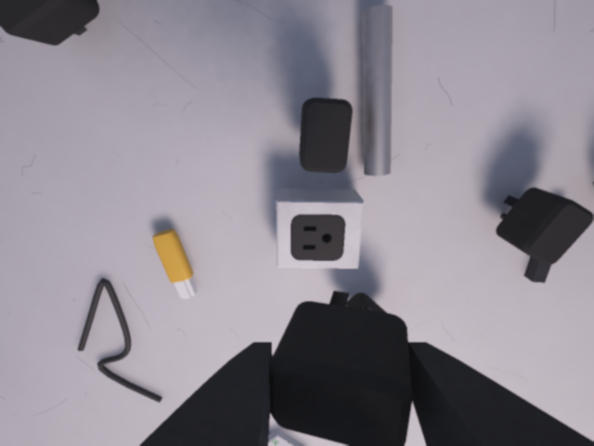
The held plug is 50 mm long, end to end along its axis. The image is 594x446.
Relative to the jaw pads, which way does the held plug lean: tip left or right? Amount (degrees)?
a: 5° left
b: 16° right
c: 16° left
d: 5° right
b

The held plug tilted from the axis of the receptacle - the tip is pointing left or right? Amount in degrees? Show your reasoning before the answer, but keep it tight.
Tip at [353, 308]
30 mm back along its center line: [343, 360]
If it were straight, that would be at [369, 364]
The difference has a component of 25.2 px left
At about 3.18 px/mm, that's 25.2 / 3.18 = 7.9 mm
Its tail end leans asin(7.9 / 30) = 15° that way, so its tip points right
Final answer: Right, 15°

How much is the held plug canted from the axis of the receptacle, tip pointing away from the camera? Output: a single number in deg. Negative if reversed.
5

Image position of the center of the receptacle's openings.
[317, 238]

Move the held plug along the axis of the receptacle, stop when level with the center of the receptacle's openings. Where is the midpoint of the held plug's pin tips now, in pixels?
[331, 233]
